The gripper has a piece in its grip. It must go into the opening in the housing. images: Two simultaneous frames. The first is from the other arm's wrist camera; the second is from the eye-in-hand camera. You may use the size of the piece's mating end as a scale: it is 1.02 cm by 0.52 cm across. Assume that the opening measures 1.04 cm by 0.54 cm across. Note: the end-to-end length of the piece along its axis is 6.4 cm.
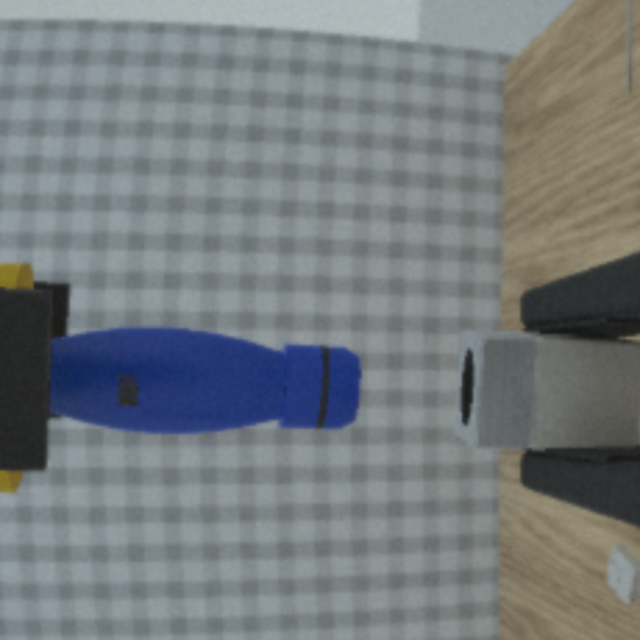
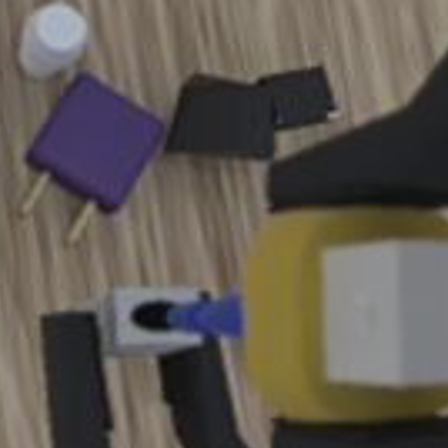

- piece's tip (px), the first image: (355, 389)
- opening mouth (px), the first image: (467, 387)
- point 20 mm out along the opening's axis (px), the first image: (313, 384)
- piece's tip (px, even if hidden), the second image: (193, 317)
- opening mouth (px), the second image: (160, 316)
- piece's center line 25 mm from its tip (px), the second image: (275, 315)
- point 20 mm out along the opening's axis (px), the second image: (207, 300)
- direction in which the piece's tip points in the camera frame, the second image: [-0.50, 0.01, 0.86]
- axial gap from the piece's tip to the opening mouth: 15 mm
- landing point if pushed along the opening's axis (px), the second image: (159, 328)
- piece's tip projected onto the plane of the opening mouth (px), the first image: (471, 391)
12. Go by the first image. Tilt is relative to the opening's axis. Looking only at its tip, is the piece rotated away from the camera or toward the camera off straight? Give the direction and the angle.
Away from the camera, 6°
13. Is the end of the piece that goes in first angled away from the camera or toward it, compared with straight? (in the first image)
away
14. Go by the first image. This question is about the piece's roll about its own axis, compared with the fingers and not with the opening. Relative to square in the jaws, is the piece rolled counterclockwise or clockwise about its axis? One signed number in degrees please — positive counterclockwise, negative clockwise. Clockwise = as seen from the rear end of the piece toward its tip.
0
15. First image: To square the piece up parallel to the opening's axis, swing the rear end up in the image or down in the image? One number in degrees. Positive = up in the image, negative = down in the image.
-1
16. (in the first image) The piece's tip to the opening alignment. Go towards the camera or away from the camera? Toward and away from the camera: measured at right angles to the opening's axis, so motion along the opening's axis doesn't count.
away
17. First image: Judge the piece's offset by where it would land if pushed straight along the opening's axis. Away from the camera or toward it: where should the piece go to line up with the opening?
Away from it
